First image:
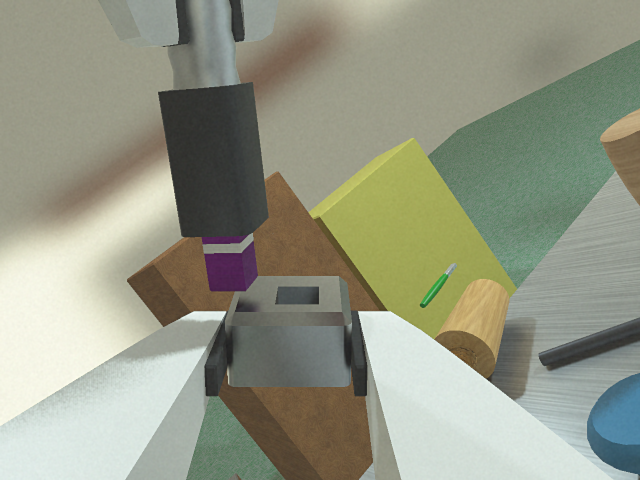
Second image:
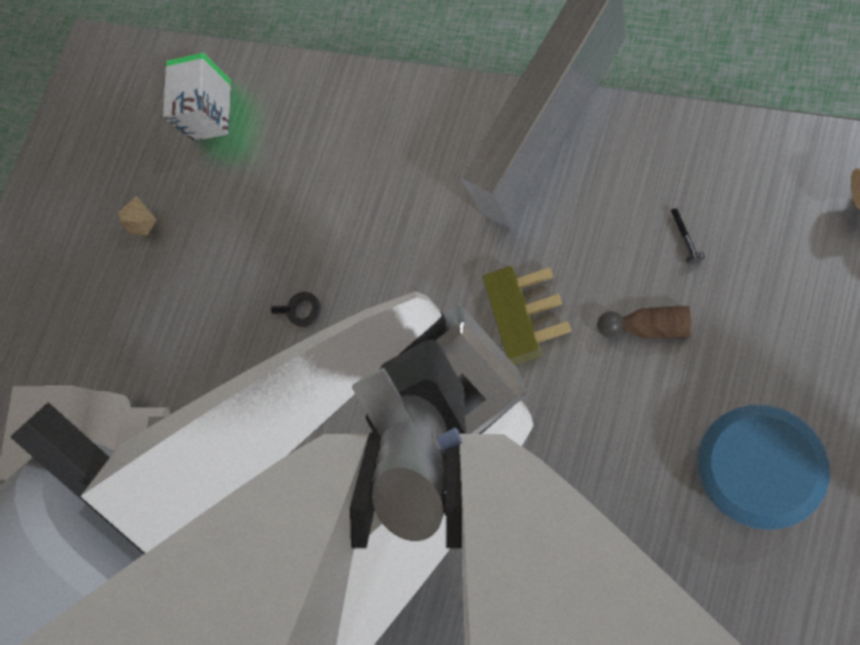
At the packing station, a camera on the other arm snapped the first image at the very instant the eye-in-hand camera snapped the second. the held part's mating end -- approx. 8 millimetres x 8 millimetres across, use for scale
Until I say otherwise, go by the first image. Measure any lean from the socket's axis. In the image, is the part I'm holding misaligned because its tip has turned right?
Yes
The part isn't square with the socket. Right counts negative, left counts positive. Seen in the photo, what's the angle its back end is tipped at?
5°
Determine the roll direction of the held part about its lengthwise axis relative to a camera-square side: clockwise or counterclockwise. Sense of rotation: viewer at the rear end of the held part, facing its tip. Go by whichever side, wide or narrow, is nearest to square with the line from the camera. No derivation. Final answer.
clockwise
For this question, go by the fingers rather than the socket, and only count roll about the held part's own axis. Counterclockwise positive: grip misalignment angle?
+28°
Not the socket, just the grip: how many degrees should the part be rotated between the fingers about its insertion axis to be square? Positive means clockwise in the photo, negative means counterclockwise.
28°
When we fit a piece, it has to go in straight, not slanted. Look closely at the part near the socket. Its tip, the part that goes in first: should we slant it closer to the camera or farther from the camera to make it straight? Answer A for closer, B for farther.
B
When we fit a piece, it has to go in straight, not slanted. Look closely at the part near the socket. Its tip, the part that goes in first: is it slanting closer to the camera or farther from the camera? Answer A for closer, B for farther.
A
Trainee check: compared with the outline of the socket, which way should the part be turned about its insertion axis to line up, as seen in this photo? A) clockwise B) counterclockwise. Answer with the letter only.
B
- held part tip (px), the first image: (234, 284)
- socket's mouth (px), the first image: (297, 295)
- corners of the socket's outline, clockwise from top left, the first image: (277, 286), (319, 286), (319, 304), (275, 304)
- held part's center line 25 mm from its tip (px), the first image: (218, 167)
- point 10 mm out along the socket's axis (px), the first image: (297, 251)
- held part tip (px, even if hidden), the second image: (423, 363)
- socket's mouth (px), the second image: (460, 397)
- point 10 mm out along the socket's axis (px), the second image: (462, 415)
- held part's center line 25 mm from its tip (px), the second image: (419, 399)
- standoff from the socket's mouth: 3 mm
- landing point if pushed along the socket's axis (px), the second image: (423, 359)
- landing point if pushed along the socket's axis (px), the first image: (235, 295)
